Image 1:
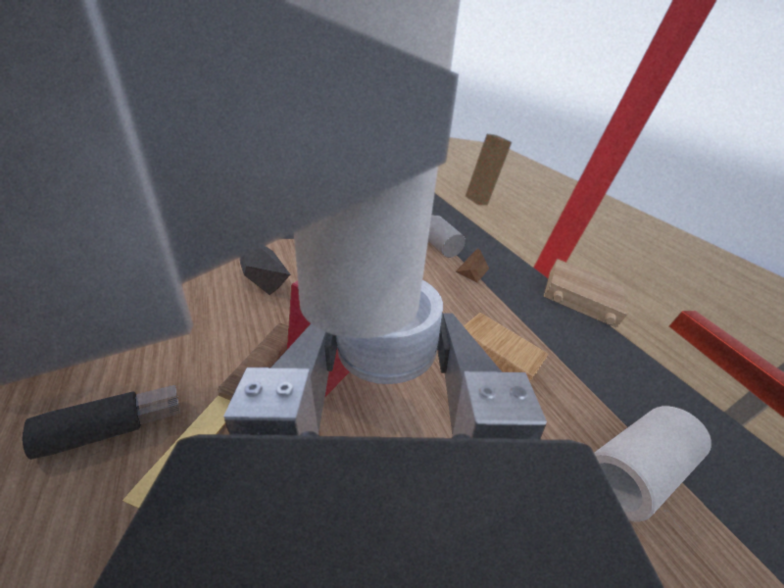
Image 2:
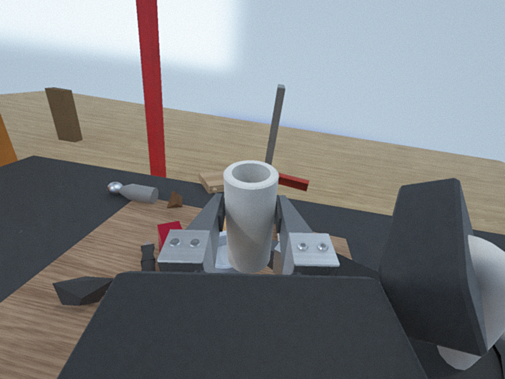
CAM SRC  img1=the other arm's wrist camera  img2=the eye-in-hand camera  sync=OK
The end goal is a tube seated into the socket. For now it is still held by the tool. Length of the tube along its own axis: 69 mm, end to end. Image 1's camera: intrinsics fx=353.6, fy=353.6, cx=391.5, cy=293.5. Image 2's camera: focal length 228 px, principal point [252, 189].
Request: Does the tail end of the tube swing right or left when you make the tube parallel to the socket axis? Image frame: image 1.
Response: left

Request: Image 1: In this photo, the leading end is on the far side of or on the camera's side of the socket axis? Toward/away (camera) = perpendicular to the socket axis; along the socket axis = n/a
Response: camera's side

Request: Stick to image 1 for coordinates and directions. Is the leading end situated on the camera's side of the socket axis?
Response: yes

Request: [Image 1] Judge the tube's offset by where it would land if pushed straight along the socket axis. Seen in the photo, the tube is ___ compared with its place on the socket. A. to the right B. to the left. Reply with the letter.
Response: B

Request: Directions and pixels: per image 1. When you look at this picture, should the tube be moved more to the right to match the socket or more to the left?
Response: right

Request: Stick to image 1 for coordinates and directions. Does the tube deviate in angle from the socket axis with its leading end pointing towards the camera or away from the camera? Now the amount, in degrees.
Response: towards, 2°

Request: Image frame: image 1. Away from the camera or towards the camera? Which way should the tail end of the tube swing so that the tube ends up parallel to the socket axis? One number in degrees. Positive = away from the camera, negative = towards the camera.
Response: -2
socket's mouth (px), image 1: [388, 300]
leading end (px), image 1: [360, 299]
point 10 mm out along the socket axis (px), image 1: [388, 276]
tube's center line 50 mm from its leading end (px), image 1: [365, 74]
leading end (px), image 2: [248, 255]
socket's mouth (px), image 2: [225, 247]
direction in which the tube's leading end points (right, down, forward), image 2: [-0.03, 0.82, 0.57]
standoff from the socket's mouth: 21 mm
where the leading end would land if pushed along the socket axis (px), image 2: [248, 271]
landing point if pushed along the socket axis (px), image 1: [362, 357]

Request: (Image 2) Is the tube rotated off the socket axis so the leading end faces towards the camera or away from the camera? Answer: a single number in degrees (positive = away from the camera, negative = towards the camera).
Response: -3
